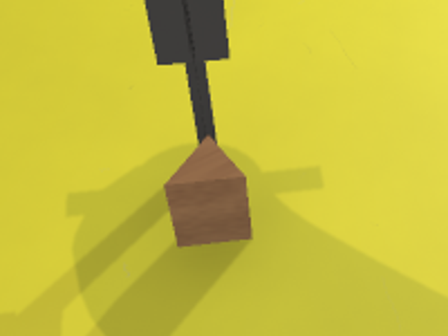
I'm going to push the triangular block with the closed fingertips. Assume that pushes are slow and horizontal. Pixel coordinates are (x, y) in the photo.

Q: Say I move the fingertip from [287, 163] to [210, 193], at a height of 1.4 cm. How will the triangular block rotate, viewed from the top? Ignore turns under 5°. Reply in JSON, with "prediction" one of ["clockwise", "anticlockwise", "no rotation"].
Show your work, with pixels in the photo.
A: In the photo, it goes mostly left.
The center of mass is at [211, 197]. Projected to the push's height, it's at [213, 207].
The push's line passes above the center of mass.
Pushing left, above the center of mass, turns it counterclockwise.
Answer: {"prediction": "anticlockwise"}
